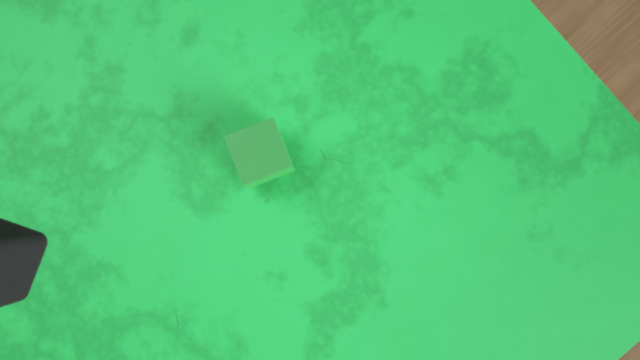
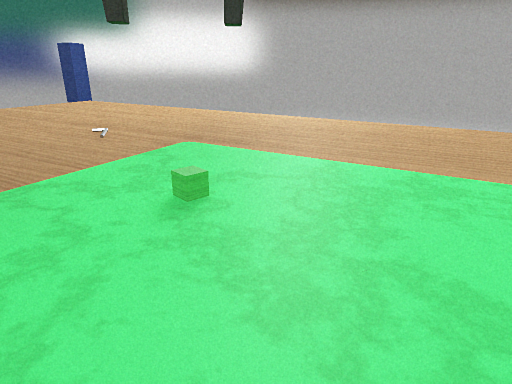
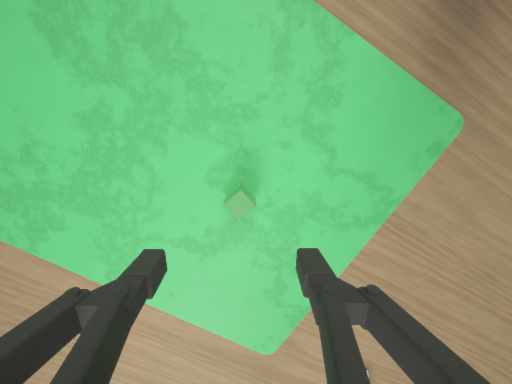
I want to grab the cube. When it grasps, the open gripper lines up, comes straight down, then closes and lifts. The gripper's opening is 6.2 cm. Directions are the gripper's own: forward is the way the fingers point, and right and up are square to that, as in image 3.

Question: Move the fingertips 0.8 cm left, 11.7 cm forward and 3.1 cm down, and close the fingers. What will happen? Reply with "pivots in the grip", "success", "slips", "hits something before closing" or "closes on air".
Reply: slips

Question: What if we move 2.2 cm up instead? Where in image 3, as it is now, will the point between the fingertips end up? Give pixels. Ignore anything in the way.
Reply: (230, 218)

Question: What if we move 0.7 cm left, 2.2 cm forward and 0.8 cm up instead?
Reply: (221, 224)

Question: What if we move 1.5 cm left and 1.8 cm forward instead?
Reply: (206, 240)

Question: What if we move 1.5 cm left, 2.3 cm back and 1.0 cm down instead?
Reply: (190, 314)

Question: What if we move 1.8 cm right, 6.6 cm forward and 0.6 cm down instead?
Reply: (263, 214)

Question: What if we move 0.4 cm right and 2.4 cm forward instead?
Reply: (241, 235)

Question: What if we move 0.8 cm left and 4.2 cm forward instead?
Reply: (223, 221)

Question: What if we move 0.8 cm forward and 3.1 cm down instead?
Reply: (234, 300)
